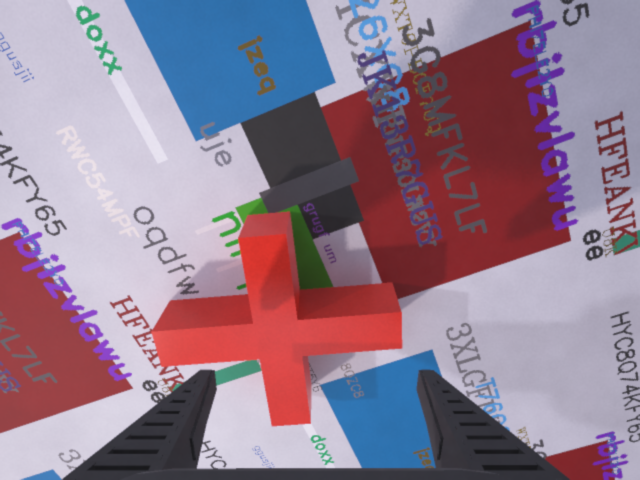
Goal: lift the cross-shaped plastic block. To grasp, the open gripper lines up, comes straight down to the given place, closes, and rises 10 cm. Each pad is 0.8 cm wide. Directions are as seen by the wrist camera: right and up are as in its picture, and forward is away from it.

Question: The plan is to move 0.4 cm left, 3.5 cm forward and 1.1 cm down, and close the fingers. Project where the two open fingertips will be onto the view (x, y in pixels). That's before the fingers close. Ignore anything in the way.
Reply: (227, 380) and (388, 380)

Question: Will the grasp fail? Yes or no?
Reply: No
